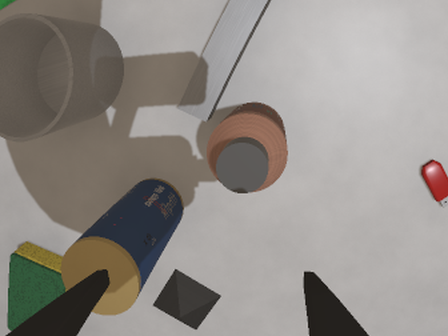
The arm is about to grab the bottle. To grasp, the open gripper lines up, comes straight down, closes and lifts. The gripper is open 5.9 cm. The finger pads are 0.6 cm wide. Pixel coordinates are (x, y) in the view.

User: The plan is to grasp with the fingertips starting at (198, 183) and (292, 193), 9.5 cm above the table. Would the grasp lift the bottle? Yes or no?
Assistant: No
